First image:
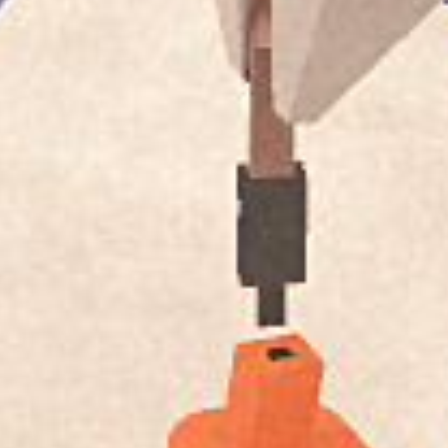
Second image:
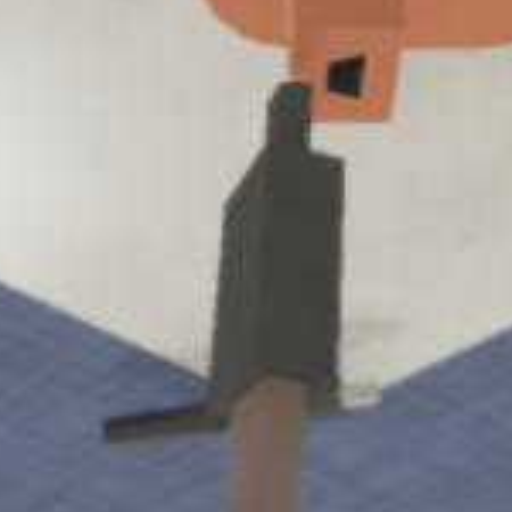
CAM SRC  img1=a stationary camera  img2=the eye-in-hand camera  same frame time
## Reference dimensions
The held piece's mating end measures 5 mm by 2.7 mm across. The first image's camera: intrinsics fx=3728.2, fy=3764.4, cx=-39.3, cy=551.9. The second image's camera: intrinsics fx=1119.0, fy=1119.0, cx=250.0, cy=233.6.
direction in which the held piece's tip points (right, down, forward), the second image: [0.07, -0.85, 0.51]
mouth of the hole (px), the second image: (344, 77)
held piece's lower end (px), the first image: (270, 322)
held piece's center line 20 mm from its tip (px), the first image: (271, 216)
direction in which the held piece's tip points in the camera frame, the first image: [0.04, 0.81, 0.58]
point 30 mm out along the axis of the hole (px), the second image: (369, 374)

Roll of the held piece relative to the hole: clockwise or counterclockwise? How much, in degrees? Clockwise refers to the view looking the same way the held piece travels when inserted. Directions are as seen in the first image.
20° clockwise

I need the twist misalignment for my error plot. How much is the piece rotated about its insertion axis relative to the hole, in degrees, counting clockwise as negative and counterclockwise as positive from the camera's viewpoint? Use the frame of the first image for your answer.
-20°
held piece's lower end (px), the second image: (288, 94)
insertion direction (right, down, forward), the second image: [-0.01, -0.80, 0.61]
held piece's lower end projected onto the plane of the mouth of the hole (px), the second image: (287, 73)
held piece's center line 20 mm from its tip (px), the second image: (275, 299)
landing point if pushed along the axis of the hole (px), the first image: (268, 336)
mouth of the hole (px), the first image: (280, 353)

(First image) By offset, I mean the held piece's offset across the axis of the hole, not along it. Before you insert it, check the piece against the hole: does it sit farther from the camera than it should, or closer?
Farther
